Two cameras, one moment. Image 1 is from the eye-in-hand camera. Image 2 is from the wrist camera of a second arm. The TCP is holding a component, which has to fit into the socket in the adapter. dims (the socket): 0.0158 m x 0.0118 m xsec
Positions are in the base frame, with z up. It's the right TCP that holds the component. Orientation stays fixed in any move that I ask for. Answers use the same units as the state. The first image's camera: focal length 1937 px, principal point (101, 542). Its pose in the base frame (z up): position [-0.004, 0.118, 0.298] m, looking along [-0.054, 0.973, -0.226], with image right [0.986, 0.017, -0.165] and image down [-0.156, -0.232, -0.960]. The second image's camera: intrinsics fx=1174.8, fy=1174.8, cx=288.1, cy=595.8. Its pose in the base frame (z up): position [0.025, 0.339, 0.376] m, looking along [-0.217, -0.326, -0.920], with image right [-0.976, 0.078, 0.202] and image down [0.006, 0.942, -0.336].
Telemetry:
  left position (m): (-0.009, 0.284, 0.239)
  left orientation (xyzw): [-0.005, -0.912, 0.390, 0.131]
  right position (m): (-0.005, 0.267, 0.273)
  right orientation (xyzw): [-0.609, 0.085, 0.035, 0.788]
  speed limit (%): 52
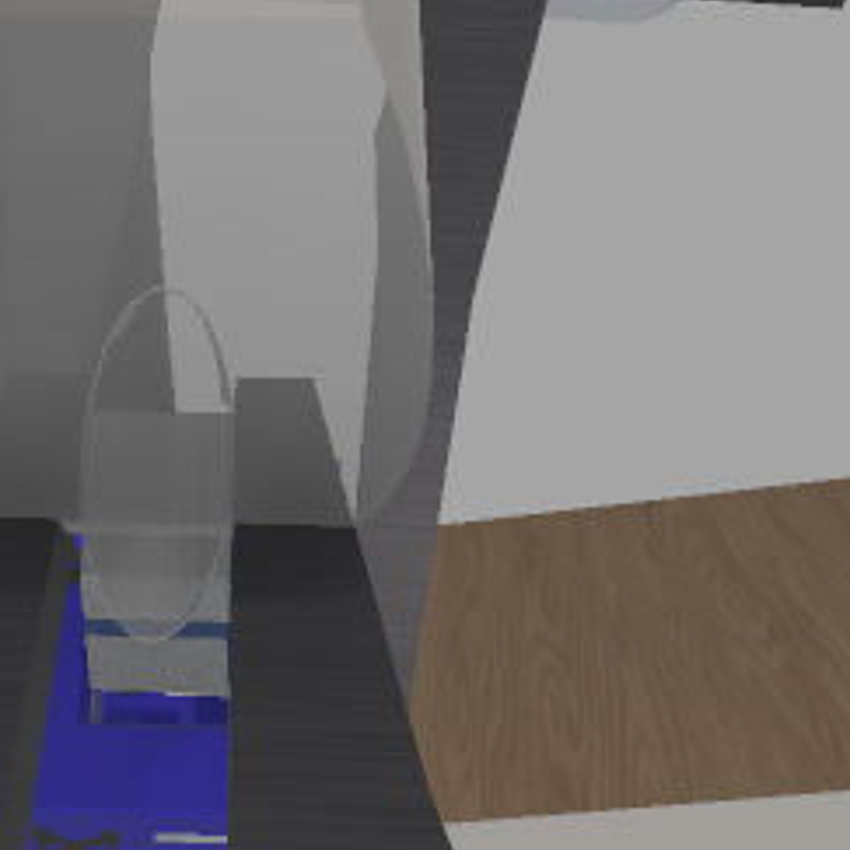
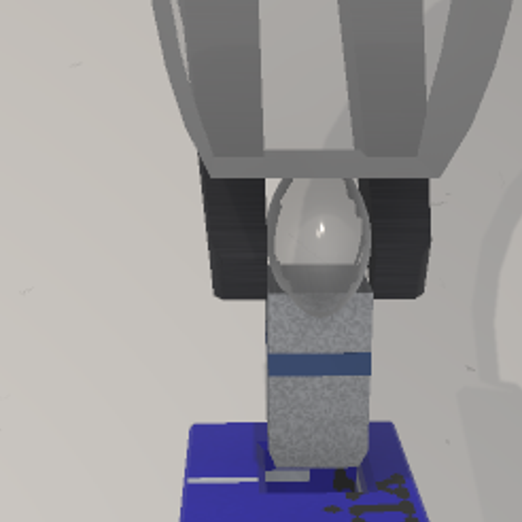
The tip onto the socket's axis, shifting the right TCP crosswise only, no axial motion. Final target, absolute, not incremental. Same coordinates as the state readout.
(-0.005, 0.267, 0.273)
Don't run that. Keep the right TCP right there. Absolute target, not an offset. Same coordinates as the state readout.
(-0.005, 0.267, 0.273)
